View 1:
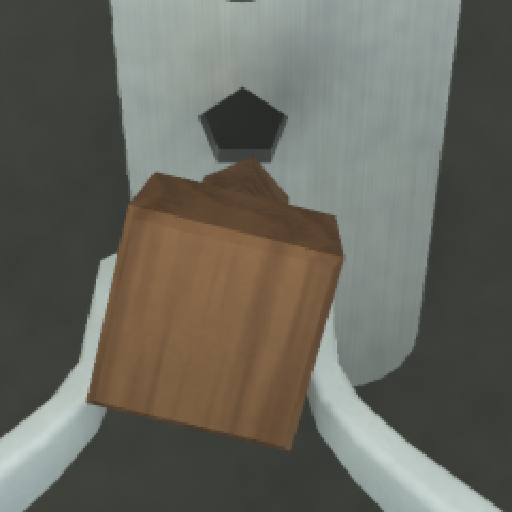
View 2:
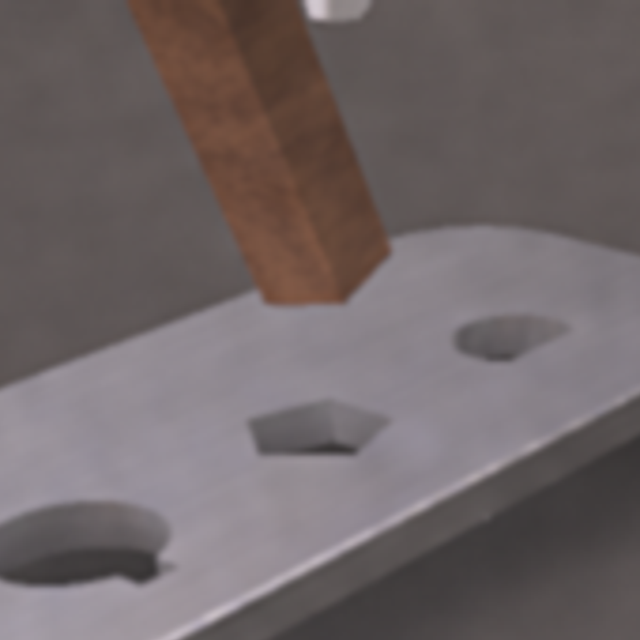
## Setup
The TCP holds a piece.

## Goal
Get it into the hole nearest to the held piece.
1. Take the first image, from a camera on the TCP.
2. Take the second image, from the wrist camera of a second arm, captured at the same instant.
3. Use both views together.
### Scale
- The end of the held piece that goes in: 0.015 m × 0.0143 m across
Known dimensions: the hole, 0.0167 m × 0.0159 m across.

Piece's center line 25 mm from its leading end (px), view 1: (233,239)
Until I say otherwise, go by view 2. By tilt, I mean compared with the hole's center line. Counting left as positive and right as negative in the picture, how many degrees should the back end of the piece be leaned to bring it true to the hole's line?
-13°
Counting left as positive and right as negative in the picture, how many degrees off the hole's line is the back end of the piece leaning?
13°
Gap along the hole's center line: 16.3 mm
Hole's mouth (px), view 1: (243,129)
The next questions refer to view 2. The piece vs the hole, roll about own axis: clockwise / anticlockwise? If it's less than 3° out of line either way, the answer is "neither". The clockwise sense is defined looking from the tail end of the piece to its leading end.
Clockwise
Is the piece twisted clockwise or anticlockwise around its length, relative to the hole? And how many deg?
14° clockwise
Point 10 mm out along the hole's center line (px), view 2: (304,343)
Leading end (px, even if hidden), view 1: (243,199)
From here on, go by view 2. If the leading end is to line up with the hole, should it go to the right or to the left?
Left
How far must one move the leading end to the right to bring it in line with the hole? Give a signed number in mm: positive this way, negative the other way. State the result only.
-3.3
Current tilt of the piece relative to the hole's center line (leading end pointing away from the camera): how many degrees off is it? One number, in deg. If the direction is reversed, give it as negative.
14
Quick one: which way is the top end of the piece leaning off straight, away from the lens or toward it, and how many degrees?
Toward the lens, 14°
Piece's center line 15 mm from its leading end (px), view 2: (274,152)
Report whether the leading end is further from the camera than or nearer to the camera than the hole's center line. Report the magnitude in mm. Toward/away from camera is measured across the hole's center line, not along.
3.7 mm further
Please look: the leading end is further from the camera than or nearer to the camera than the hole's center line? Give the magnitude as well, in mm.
3.7 mm further
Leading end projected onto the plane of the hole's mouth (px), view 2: (344,413)
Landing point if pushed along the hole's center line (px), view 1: (246,153)
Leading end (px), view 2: (325,273)
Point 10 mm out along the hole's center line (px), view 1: (241,156)
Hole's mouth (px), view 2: (316,429)
